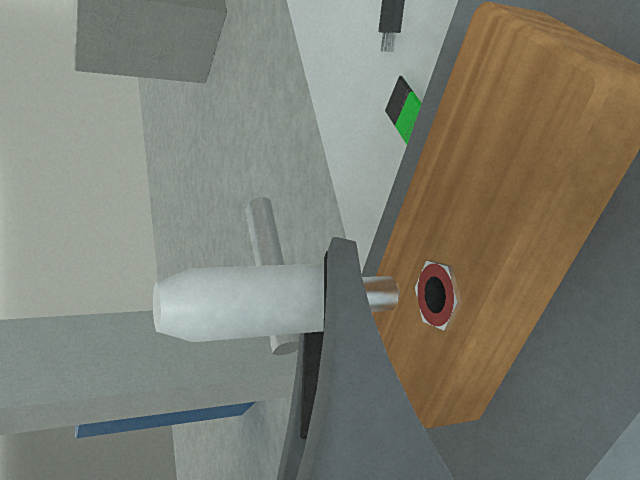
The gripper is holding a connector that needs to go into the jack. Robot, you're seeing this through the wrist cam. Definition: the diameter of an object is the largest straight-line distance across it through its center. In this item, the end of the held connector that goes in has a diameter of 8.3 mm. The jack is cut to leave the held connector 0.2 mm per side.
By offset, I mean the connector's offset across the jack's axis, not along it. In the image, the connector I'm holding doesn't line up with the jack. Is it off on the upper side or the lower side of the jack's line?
upper
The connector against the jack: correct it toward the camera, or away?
toward the camera
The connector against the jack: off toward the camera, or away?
away
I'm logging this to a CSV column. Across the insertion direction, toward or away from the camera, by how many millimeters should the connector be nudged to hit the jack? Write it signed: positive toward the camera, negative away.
7.4
